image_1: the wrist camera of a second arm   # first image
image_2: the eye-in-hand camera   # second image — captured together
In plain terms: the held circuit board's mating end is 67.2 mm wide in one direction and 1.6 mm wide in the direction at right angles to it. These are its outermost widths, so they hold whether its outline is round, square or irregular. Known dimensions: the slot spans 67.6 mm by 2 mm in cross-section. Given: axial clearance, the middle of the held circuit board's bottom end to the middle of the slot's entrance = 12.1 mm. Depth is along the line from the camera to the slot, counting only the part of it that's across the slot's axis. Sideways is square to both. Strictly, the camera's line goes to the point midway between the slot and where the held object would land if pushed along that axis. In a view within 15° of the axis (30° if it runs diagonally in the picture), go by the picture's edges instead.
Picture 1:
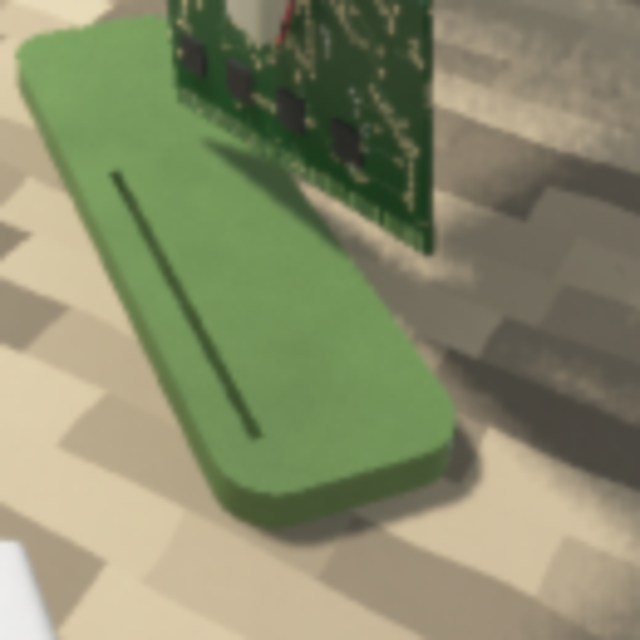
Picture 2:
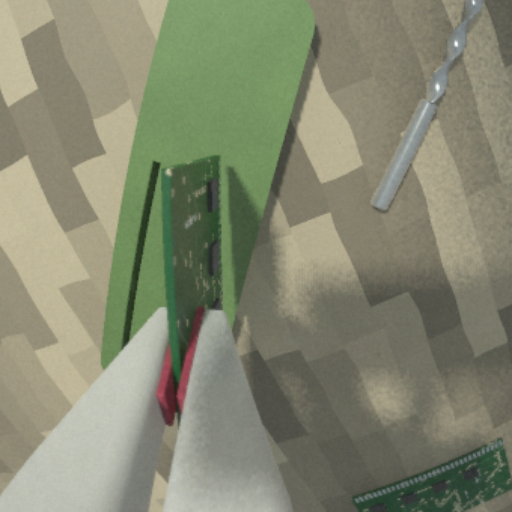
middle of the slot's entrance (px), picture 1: (177, 288)
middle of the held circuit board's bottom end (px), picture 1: (292, 169)
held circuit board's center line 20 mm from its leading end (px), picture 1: (285, 69)
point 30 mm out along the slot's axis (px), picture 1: (181, 144)
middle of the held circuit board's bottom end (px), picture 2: (219, 286)
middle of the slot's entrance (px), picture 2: (135, 273)
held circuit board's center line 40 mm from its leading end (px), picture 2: (182, 360)
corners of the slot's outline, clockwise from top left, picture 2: (152, 164), (159, 166), (126, 361), (120, 359)
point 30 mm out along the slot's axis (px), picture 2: (100, 326)
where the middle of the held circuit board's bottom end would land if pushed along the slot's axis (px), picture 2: (224, 267)
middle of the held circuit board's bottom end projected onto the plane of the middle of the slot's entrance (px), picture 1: (287, 223)

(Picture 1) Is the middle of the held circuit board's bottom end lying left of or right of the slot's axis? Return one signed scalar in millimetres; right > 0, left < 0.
18.3

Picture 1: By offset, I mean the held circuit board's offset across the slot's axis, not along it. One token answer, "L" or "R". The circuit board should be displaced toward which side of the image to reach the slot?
L

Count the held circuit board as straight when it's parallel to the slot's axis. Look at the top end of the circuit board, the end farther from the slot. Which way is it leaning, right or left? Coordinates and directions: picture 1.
Left

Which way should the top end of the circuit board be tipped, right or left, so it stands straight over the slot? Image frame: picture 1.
It should be tipped right.

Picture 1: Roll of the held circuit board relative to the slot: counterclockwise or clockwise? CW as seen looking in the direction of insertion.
counterclockwise

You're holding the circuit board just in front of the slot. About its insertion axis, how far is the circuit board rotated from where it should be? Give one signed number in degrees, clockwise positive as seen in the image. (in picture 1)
-15°

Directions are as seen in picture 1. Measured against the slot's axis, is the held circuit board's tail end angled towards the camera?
no

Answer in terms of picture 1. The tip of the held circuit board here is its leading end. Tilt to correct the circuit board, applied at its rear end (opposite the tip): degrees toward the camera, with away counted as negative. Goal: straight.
4°

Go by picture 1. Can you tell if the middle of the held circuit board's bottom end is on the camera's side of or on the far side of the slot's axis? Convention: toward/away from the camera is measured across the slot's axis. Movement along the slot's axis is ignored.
far side

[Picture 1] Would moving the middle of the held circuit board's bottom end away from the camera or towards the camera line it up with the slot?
towards
